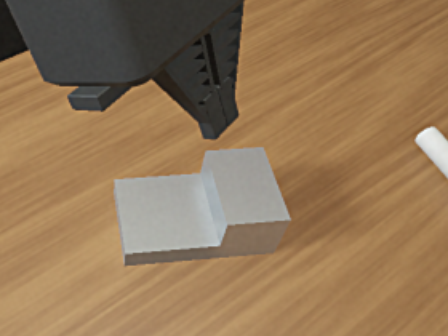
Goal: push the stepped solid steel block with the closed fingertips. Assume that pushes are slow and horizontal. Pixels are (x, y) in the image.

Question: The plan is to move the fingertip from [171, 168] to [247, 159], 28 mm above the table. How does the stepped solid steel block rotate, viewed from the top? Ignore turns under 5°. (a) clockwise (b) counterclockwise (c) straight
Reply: a
